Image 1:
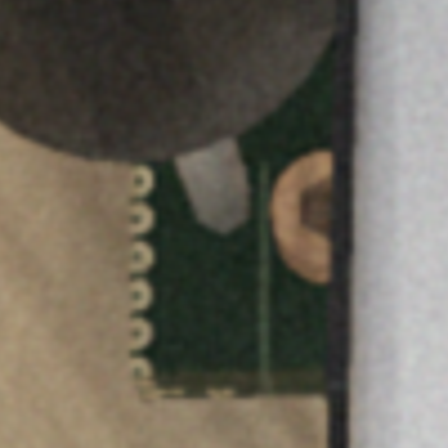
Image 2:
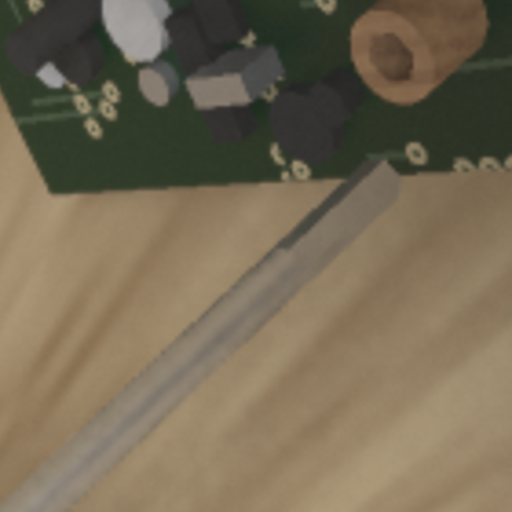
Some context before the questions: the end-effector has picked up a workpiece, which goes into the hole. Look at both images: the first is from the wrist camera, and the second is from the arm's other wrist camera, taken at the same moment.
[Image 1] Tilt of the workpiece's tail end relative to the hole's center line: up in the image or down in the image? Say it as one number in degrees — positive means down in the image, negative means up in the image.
3

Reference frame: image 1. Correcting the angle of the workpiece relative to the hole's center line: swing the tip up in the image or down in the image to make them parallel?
down

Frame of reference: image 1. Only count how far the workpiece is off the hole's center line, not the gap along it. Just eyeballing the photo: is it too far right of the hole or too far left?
It's too far left.

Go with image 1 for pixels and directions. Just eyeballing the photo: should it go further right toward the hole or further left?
It should go further right.

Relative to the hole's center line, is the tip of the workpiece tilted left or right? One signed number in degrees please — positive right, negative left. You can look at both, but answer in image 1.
0
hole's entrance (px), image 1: (328, 207)
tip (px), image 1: (224, 205)
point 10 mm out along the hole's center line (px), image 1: (324, 167)
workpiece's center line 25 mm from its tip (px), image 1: (194, 120)
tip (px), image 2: (383, 177)
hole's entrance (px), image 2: (391, 58)
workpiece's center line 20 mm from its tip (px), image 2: (186, 363)
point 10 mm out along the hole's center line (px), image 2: (285, 149)
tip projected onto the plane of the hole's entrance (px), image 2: (429, 137)
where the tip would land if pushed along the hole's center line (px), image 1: (228, 222)
